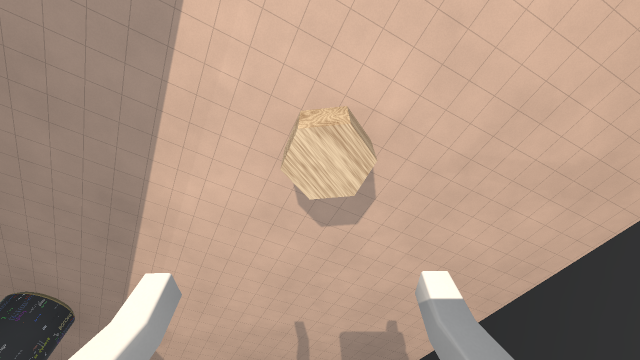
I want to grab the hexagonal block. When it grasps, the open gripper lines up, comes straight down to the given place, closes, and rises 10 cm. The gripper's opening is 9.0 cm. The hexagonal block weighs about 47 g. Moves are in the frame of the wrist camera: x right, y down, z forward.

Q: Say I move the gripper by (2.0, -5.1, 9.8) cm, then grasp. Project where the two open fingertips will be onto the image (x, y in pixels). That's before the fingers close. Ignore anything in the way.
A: (272, 164) and (398, 162)

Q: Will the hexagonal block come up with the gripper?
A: Yes.
